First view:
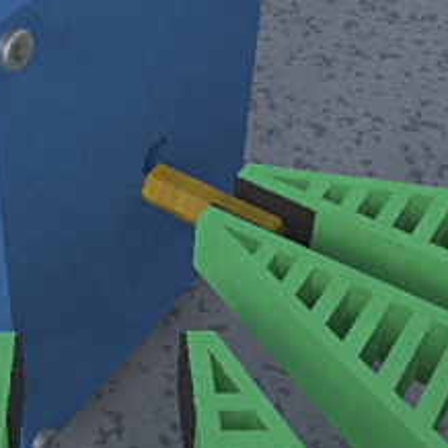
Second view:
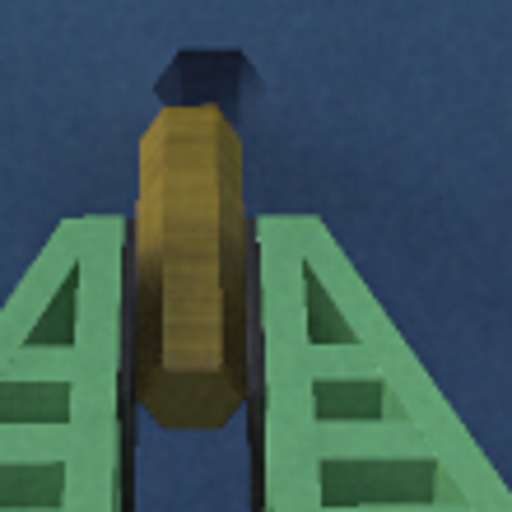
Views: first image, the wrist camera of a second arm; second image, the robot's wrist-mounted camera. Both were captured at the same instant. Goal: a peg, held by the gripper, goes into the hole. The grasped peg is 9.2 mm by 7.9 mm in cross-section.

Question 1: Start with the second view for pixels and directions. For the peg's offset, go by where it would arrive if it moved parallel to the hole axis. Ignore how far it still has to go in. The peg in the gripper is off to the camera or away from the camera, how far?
Away from the camera, 5.4 mm.
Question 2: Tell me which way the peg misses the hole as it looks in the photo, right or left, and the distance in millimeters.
Left, 1.8 millimeters
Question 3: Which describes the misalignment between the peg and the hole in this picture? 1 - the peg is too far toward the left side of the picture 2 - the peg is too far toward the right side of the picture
1
